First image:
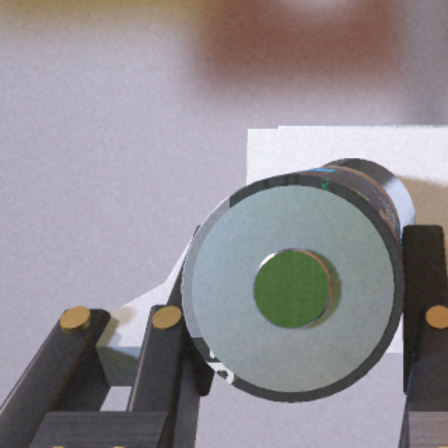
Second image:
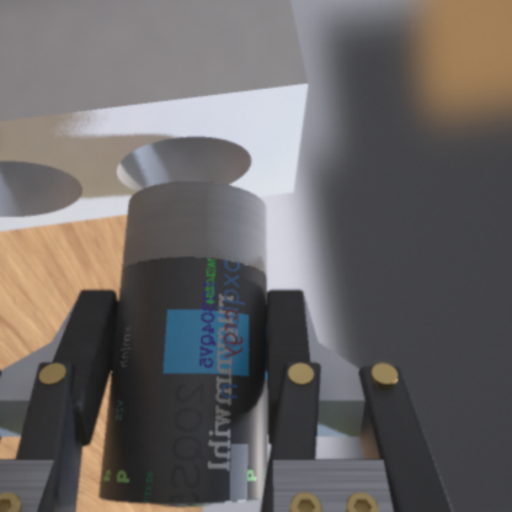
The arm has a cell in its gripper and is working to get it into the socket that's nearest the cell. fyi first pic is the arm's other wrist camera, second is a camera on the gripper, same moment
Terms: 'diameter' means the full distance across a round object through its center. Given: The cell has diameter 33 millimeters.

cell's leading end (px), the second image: (198, 207)
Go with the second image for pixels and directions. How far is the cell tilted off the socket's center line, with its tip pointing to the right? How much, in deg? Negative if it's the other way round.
8
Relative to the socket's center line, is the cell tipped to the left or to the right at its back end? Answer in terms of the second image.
left
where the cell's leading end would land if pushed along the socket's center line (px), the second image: (193, 165)
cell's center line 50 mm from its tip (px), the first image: (303, 273)
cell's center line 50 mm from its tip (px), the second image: (187, 435)
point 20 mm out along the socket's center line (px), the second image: (193, 244)
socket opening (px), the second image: (185, 169)
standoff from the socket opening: 11.3 mm
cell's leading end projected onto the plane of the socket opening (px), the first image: (343, 228)
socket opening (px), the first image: (351, 222)
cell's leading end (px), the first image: (333, 234)
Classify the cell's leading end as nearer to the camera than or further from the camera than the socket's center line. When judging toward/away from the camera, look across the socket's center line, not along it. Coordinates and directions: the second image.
nearer
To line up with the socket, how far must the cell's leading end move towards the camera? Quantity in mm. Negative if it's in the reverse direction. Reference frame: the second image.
-1.6
